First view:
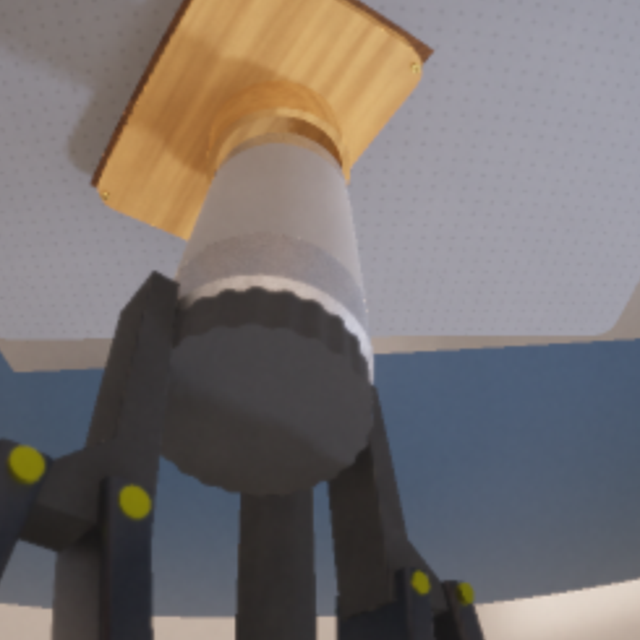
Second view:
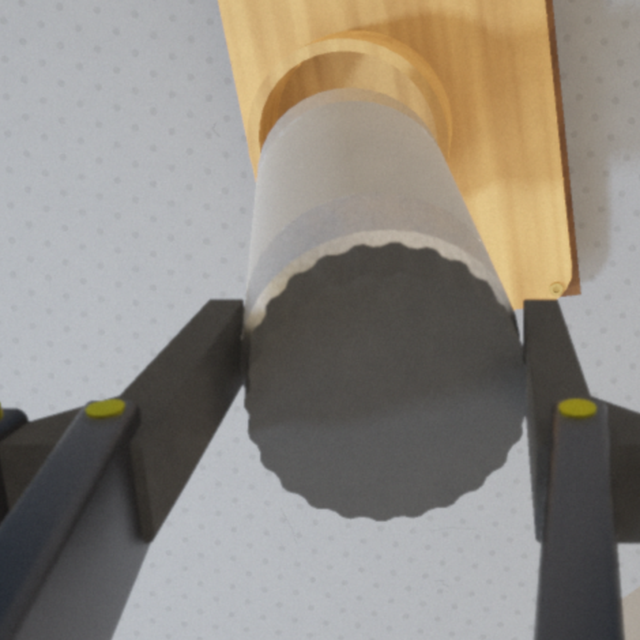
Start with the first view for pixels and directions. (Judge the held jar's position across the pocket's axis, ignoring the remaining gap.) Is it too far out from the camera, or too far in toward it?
Too far in toward the camera, 5.7 mm.

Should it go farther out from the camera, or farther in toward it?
Farther out from the camera, 5.7 mm.

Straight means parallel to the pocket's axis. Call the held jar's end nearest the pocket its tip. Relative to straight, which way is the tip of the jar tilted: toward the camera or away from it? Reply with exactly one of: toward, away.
away

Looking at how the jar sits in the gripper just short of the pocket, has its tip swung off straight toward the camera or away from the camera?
Its tip has swung 11° away from the camera.

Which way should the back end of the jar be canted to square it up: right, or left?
It should be canted right.
